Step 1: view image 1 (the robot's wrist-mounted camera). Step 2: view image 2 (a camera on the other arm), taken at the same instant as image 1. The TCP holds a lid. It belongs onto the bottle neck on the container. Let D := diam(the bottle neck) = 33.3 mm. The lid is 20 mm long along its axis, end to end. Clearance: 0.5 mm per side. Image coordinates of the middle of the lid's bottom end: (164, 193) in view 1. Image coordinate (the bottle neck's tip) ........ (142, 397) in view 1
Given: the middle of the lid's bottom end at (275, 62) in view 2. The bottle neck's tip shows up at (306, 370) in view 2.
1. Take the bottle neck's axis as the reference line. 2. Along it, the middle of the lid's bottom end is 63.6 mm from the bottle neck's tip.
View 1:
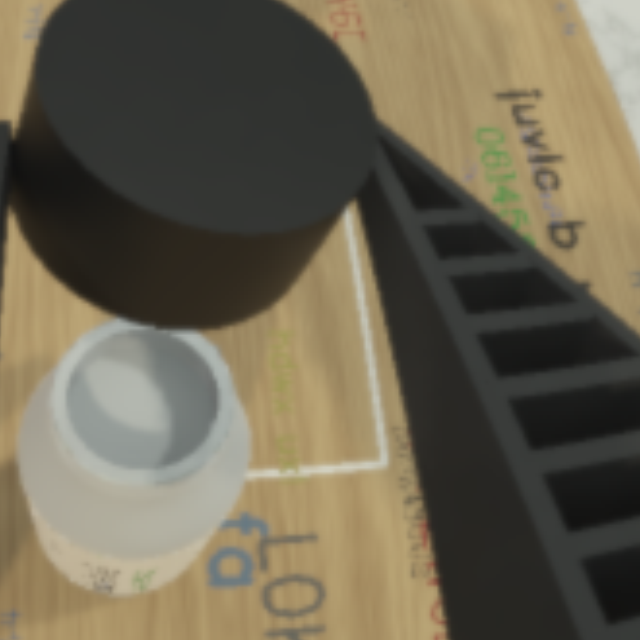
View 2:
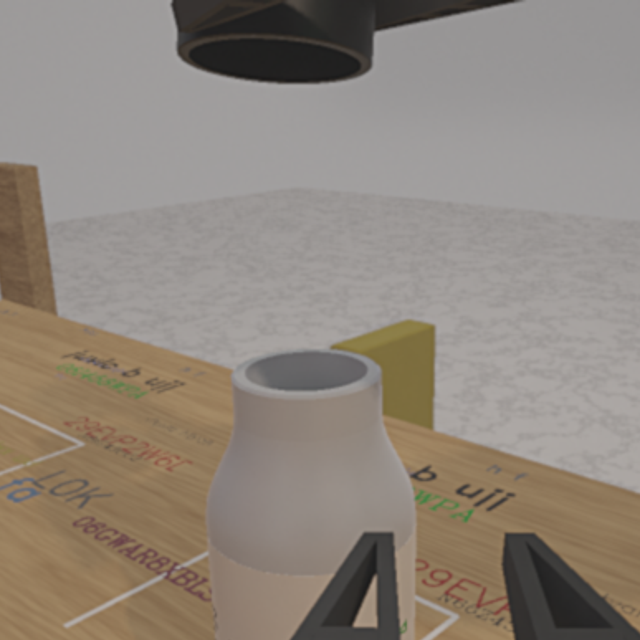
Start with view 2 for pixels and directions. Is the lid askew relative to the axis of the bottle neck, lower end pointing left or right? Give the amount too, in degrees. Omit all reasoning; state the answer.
Left, 4 degrees

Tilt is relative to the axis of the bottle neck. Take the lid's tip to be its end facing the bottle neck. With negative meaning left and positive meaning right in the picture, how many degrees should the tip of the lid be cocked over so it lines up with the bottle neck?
4°

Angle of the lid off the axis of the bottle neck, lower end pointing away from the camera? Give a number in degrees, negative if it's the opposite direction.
-13

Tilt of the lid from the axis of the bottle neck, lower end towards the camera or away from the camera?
Towards

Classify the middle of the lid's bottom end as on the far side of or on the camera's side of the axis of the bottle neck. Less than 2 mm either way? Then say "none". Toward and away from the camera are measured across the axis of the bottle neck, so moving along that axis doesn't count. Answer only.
Far side

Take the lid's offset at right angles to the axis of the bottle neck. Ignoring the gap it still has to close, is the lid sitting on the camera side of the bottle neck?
No

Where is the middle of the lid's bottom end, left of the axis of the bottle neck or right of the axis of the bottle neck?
Left

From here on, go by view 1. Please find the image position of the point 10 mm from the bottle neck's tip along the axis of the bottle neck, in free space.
(146, 379)

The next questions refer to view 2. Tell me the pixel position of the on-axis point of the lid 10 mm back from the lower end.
(277, 9)

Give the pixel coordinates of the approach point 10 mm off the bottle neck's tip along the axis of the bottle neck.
(305, 326)

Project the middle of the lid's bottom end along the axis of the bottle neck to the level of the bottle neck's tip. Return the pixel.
(288, 365)

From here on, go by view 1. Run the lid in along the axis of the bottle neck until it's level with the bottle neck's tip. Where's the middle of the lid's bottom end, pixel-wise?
(139, 371)

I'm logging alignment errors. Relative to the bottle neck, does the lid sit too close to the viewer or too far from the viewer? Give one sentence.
It sits too far from the viewer.

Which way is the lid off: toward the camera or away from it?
Away from the camera, 5.1 mm.
